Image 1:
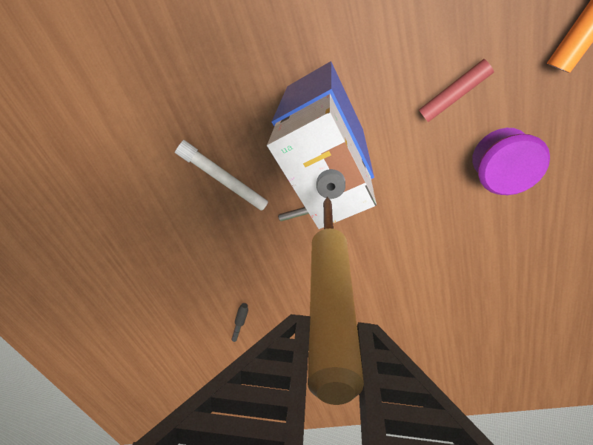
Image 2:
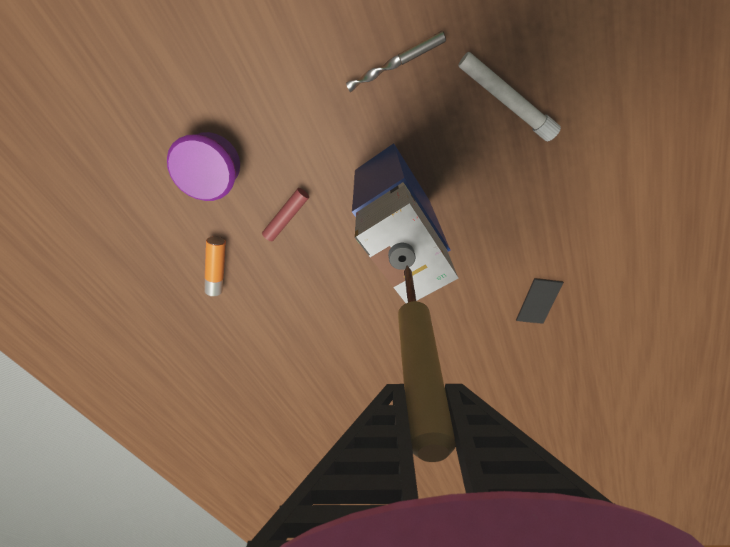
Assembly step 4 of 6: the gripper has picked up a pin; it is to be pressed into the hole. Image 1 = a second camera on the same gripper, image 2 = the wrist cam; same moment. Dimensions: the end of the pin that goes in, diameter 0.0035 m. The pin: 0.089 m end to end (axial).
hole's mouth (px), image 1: (330, 186)
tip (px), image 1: (327, 197)
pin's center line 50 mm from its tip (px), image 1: (330, 273)
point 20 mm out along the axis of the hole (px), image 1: (331, 210)
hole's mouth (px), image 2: (402, 258)
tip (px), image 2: (407, 265)
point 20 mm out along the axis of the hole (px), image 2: (406, 281)
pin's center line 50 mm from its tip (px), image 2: (417, 343)
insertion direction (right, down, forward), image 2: [-0.01, -0.53, 0.85]
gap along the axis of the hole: 8 mm
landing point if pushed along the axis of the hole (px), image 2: (405, 257)
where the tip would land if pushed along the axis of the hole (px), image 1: (327, 188)
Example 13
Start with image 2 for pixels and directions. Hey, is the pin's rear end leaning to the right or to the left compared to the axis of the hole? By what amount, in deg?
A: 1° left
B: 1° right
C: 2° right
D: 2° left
D
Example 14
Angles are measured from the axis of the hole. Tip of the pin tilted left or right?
Right
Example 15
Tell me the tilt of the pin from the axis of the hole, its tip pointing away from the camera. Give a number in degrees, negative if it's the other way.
-1
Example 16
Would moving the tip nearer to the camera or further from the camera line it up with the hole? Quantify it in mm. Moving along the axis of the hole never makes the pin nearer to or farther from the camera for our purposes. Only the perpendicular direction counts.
further, 1 mm
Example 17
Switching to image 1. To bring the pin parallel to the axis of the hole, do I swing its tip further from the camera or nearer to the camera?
nearer
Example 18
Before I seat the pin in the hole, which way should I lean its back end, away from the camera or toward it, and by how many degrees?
Away from the camera, by 2 degrees.
